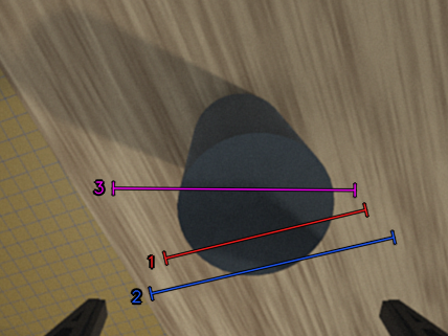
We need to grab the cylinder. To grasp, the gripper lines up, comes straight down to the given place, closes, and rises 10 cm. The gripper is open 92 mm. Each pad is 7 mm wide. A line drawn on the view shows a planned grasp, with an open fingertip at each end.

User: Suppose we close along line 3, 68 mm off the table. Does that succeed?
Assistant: Yes.
